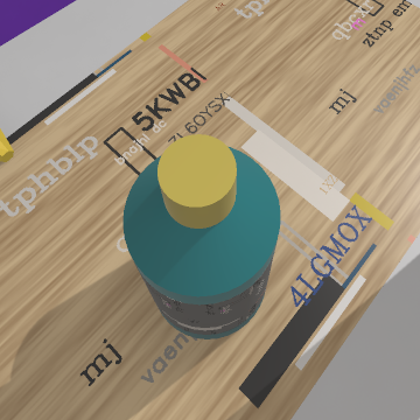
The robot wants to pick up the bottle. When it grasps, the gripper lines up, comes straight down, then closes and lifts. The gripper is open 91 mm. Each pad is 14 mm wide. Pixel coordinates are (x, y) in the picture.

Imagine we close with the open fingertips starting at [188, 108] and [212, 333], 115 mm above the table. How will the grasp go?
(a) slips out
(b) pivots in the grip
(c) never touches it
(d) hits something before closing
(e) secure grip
e
